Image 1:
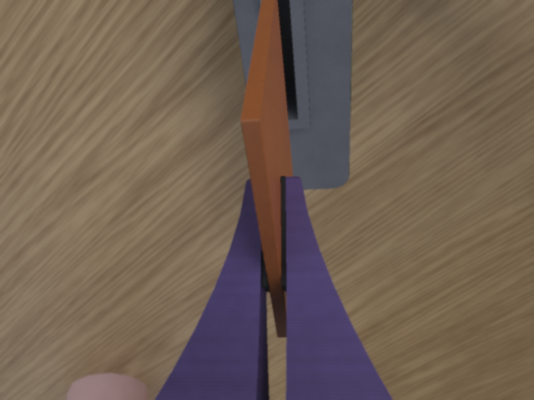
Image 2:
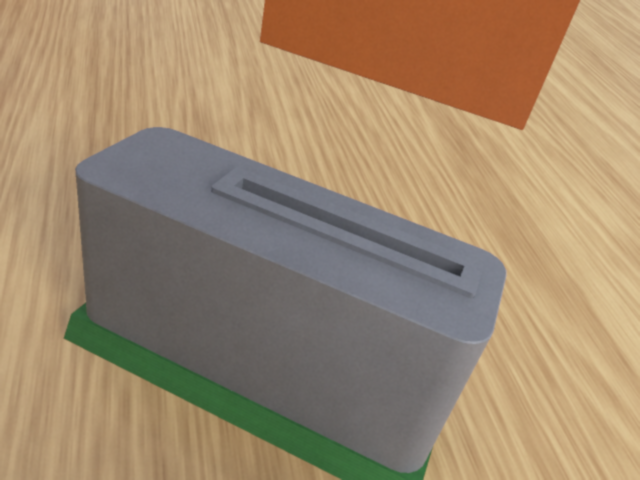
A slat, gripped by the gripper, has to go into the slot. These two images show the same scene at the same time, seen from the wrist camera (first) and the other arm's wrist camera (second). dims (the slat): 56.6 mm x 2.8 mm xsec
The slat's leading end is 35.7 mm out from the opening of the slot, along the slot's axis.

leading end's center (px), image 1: (280, 98)
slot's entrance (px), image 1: (285, 42)
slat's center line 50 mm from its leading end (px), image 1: (271, 239)
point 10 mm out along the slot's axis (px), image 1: (284, 56)
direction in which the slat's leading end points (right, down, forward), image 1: [0.06, -0.68, 0.73]
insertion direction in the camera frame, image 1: [0.06, -0.68, 0.73]
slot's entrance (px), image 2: (345, 224)
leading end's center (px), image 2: (386, 82)
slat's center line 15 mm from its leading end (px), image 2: (406, 5)
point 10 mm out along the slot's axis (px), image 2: (354, 189)
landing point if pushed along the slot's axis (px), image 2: (347, 225)
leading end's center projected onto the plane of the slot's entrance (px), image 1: (284, 39)
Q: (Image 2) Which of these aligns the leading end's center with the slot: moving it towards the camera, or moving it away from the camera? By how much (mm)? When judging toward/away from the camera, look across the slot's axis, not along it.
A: away, 0.2 mm
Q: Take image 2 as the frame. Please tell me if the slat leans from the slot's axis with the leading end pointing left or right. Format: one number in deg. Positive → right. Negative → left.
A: 0
